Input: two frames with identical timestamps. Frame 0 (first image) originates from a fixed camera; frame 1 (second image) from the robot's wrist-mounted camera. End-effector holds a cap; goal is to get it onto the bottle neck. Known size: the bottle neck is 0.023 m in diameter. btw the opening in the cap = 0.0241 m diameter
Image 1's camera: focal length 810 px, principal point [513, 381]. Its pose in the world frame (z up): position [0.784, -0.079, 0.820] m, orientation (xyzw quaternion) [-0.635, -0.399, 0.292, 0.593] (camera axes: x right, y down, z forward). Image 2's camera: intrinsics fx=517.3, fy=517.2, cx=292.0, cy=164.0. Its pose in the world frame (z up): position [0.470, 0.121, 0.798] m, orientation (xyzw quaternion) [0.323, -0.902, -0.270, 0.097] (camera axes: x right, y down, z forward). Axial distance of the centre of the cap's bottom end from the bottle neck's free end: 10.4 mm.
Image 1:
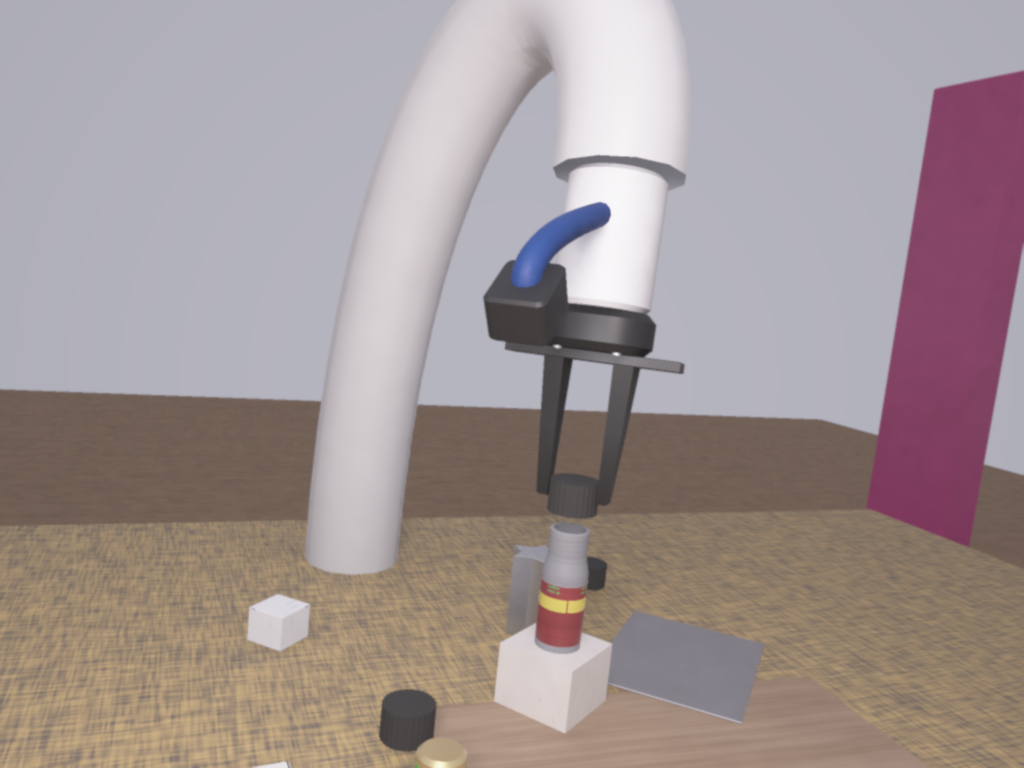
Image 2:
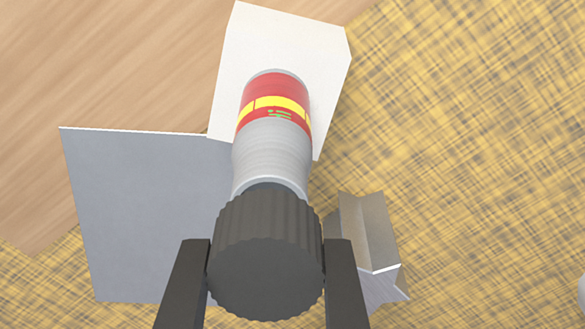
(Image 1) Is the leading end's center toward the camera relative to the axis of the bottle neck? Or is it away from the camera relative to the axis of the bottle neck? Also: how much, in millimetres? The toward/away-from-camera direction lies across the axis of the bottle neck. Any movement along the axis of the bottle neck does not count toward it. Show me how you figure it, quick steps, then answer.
Image 1: leading end at [571, 511], bottle neck at [570, 528]
Image 2: leading end at [268, 231], bottle neck at [268, 208]
Let g be the gap along the axis, d the offset away from image 1's camera, and s the offset to the right in image 1
s ≈ -0.3 mm
In image 1 it looks 9.9 mm out along the axis: 0.96 g + 0.29 d = 9.9
In image 2 it looks 6.3 mm out along the axis: 0.62 g + 0.75 d + 0.24 s = 6.3
Solving: g = 10.3 mm, d = 0.0 mm
Answer: 0.0 mm
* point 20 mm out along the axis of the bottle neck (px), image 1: [574, 495]
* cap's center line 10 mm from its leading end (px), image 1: [573, 494]
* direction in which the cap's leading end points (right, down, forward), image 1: [-0.10, 0.99, 0.13]
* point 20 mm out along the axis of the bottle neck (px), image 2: [266, 256]
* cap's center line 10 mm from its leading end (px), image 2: [266, 256]
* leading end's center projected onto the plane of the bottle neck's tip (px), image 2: [269, 207]
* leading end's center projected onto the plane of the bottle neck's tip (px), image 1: [569, 528]
